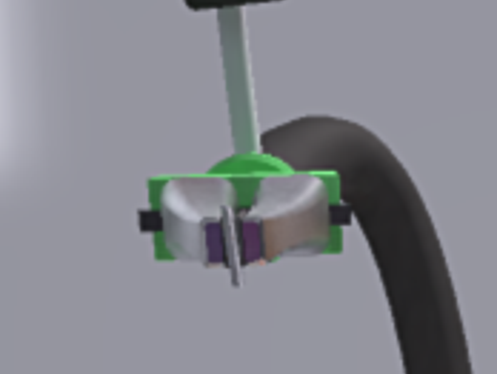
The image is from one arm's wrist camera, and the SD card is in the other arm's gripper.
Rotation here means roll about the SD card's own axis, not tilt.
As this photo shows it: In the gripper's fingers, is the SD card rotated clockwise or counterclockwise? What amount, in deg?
counterclockwise, 4 deg
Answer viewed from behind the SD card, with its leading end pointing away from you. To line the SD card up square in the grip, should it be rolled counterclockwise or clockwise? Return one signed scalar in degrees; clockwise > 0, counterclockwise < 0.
-4
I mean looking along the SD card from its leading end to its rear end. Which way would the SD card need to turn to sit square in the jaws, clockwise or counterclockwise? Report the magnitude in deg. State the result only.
clockwise, 4 deg
